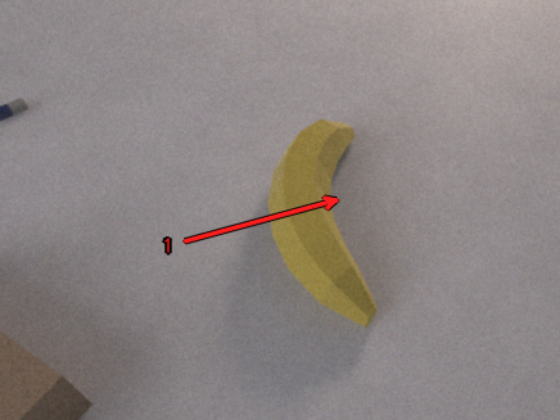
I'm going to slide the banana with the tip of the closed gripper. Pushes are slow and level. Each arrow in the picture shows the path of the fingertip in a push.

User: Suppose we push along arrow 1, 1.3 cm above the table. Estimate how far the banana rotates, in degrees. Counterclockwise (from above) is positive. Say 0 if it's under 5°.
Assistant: 29
